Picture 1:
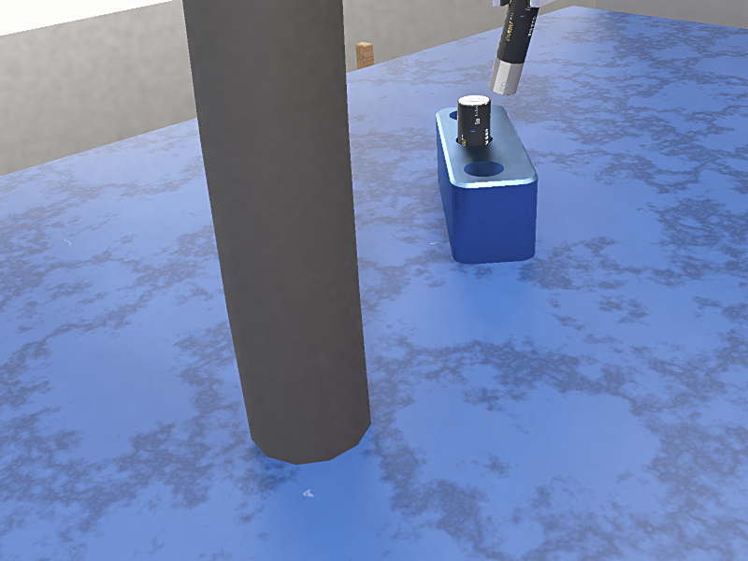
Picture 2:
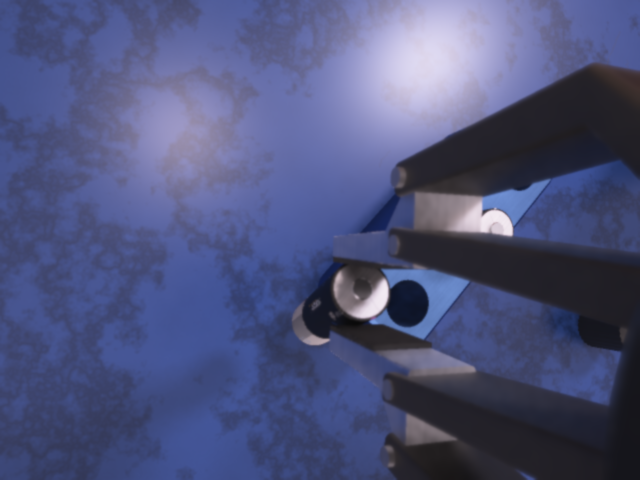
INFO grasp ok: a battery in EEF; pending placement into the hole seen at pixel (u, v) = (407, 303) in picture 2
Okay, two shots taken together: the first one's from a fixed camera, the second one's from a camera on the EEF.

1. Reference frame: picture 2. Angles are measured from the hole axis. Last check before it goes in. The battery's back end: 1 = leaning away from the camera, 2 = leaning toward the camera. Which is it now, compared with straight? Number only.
2

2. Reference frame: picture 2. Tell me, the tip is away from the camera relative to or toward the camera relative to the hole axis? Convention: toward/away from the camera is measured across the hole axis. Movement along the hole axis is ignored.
toward

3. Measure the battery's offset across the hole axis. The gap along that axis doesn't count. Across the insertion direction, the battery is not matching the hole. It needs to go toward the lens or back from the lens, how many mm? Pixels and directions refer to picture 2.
Back from the lens, 41 mm.

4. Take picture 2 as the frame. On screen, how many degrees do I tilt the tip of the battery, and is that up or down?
13°, up
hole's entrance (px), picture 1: (466, 114)
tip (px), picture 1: (502, 89)
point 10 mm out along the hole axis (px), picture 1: (465, 98)
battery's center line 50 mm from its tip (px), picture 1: (522, 12)
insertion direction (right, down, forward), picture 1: [0.07, 0.86, 0.51]
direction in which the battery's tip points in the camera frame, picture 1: [-0.14, 0.78, 0.61]
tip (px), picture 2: (314, 322)
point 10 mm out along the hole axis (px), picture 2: (418, 305)
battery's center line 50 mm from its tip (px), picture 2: (347, 299)
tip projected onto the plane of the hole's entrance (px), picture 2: (311, 321)
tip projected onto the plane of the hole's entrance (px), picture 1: (502, 94)
